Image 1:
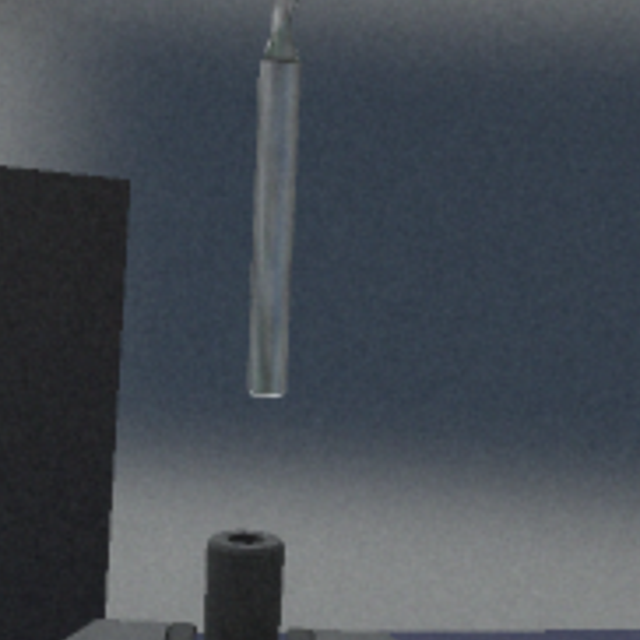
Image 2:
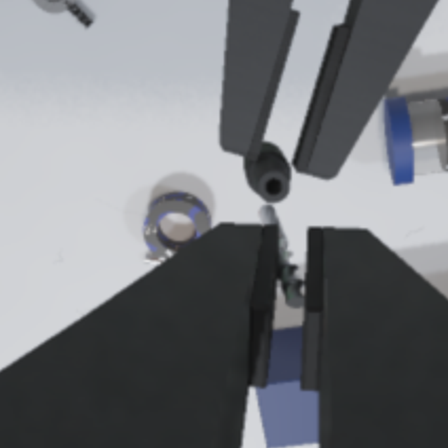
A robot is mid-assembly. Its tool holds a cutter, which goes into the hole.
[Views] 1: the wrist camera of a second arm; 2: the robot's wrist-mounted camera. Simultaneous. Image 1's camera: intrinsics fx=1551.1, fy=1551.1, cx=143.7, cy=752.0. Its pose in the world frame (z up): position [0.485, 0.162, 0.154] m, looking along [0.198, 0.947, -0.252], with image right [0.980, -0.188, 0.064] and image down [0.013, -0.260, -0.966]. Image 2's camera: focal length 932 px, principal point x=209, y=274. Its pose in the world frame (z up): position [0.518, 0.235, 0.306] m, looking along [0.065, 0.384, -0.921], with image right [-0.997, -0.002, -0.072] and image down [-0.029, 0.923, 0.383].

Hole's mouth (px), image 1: x=246, y=538
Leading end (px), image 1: x=266, y=394
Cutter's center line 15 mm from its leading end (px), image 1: x=274, y=199
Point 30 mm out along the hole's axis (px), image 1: x=265, y=149
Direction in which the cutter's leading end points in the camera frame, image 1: [-0.01, 0.92, 0.39]
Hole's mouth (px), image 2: x=273, y=186
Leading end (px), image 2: x=267, y=212
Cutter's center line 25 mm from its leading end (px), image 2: x=278, y=244
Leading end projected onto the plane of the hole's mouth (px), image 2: x=263, y=201
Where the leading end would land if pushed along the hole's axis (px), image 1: x=259, y=529
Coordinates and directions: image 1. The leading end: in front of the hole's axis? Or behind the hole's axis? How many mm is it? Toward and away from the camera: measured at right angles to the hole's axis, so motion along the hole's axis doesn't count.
3.1 mm behind
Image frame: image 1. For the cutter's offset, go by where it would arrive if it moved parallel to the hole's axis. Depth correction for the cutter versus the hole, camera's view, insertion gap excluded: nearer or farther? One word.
nearer
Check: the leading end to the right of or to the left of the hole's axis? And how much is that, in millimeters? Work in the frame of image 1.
1.1 mm right
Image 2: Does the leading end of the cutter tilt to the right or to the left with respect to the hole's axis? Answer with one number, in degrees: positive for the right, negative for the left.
-1
